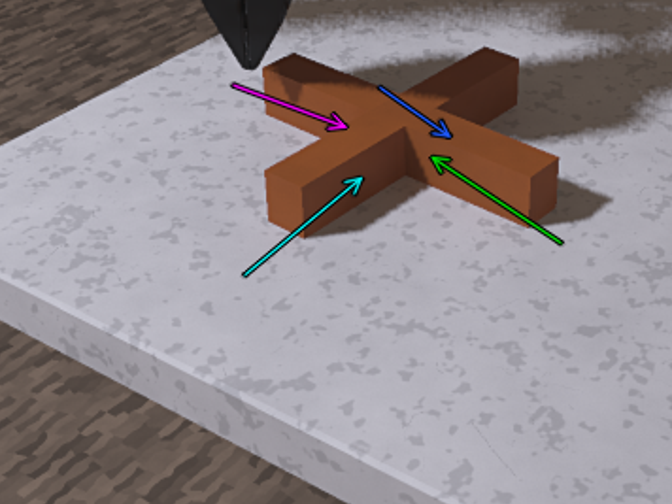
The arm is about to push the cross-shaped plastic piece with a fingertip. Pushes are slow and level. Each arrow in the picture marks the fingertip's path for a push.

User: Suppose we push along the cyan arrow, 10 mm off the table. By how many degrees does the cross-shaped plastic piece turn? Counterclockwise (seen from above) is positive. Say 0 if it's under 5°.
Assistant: 0
